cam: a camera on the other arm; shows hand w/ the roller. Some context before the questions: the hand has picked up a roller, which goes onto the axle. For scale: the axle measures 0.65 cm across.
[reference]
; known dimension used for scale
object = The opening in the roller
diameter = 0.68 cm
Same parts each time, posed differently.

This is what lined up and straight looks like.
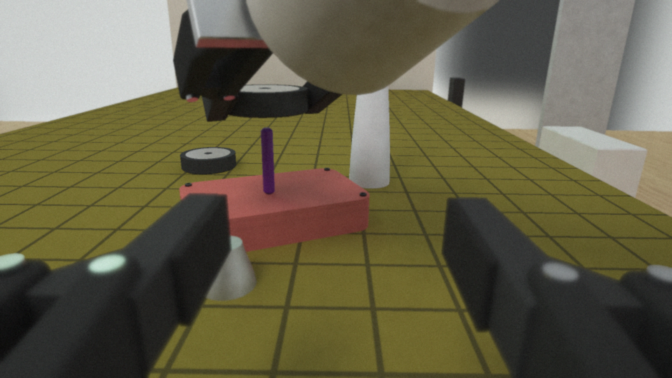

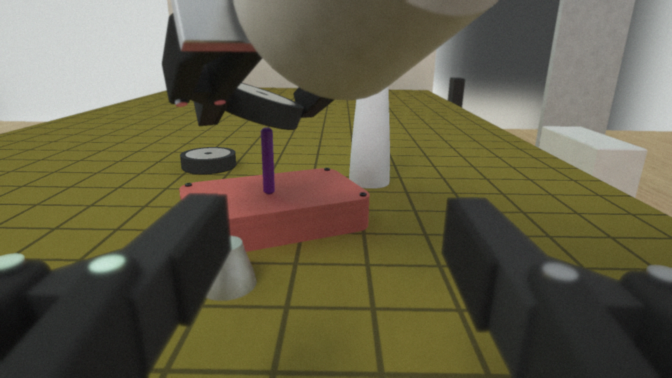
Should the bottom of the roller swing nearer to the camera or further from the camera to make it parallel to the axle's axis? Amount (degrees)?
Further, 0.2 degrees
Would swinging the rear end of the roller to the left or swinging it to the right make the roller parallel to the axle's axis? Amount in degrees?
Left, 18.9 degrees
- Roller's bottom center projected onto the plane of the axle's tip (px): [256, 130]
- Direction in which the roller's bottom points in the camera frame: [-0.33, 0.91, 0.24]

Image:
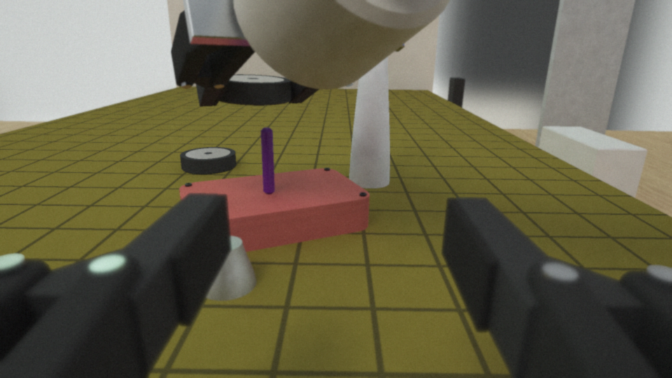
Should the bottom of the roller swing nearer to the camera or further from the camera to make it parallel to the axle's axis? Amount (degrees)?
Nearer, 1.8 degrees
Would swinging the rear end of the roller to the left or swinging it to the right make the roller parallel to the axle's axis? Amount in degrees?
Left, 2.2 degrees
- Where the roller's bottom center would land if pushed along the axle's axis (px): [254, 118]
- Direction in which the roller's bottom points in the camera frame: [-0.06, 0.94, 0.34]

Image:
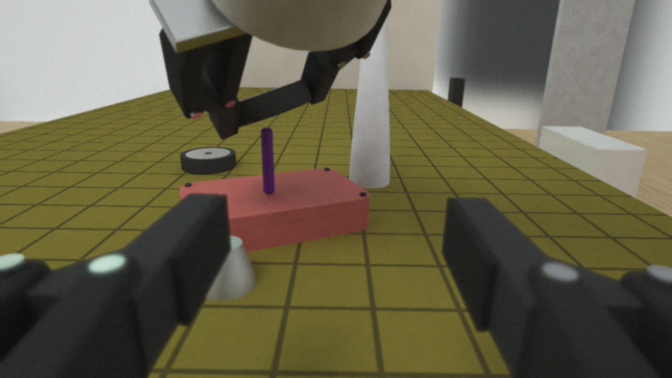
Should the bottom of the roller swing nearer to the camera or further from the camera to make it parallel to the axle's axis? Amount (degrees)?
Further, 5.7 degrees
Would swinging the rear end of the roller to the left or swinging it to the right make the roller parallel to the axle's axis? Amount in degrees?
Right, 18.7 degrees
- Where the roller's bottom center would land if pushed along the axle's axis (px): [273, 127]
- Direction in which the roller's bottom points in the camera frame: [0.32, 0.91, 0.26]

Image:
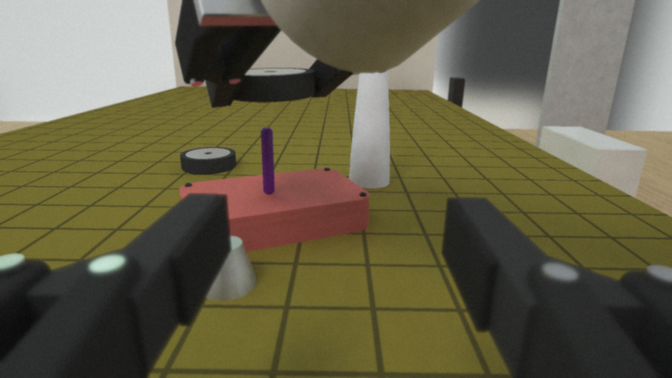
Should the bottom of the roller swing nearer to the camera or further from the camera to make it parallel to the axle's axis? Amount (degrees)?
Nearer, 1.5 degrees
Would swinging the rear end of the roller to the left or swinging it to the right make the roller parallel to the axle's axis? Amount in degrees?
Right, 1.7 degrees
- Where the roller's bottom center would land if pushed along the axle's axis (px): [273, 129]
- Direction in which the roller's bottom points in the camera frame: [0.01, 0.94, 0.35]

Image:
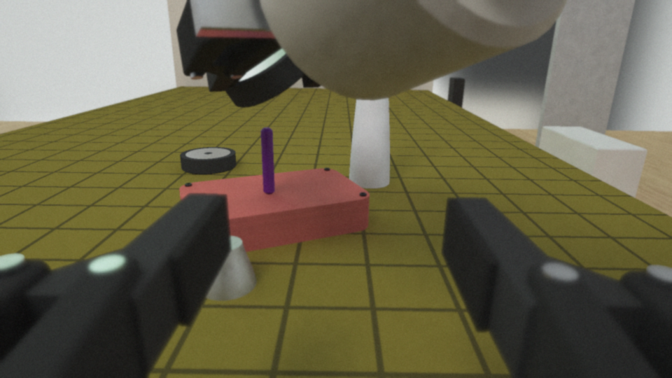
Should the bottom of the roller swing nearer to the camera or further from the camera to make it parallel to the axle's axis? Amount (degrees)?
Nearer, 15.0 degrees
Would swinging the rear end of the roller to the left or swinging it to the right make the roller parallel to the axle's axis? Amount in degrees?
Right, 29.7 degrees
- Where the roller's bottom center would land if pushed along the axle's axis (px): [275, 132]
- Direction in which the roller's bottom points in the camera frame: [0.44, 0.71, 0.55]

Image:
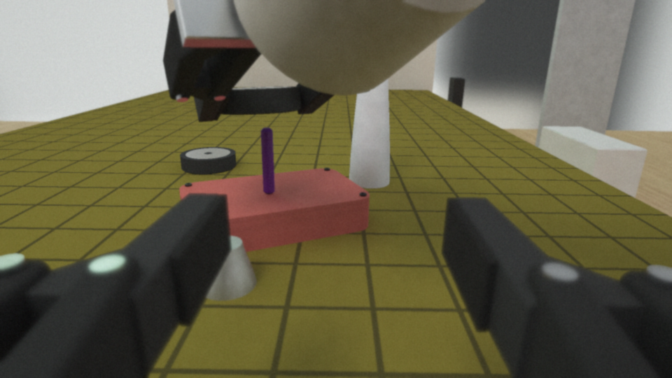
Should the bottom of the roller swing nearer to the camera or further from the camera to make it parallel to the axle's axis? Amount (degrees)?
Further, 4.5 degrees
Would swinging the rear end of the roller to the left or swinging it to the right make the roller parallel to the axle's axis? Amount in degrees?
Right, 1.7 degrees
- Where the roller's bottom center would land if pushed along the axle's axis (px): [259, 128]
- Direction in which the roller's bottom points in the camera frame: [0.03, 0.97, 0.25]

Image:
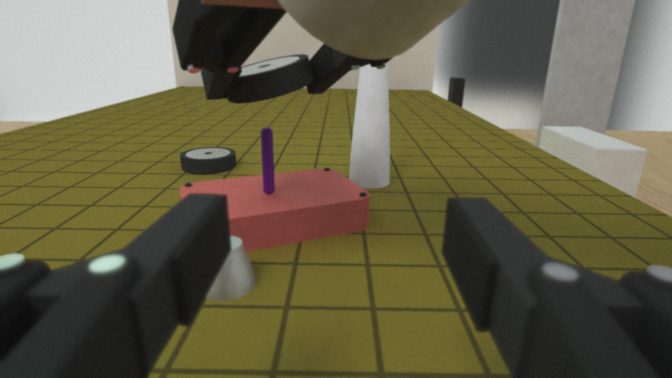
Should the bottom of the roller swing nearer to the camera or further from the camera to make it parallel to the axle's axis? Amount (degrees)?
Nearer, 4.7 degrees
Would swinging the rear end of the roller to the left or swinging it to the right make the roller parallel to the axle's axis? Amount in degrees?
Right, 13.8 degrees
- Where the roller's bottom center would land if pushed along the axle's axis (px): [272, 130]
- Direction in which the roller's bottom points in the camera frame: [0.21, 0.88, 0.42]
